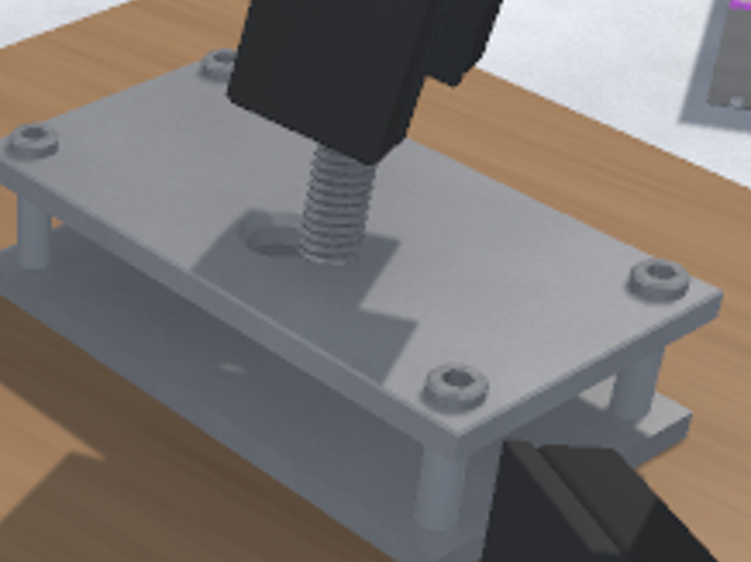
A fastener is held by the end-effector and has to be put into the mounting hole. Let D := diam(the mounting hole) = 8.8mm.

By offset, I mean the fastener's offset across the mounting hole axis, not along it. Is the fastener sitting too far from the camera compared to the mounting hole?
No
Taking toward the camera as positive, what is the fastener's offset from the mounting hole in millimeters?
5.7 mm
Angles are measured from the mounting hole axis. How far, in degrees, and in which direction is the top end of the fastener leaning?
4° to the right
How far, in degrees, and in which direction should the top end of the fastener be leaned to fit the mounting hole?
4° to the left
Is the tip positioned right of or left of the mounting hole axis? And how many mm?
right, 6.0 mm
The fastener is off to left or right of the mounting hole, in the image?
Right
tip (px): (328, 254)
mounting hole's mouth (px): (281, 234)
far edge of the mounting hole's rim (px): (283, 216)
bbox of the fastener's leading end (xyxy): [297, 243, 359, 266]
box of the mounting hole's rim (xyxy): [247, 216, 316, 251]
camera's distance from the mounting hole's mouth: 25.8 cm
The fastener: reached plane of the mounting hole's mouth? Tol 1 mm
yes
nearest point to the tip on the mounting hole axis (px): (282, 228)
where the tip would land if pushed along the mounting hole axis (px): (327, 260)
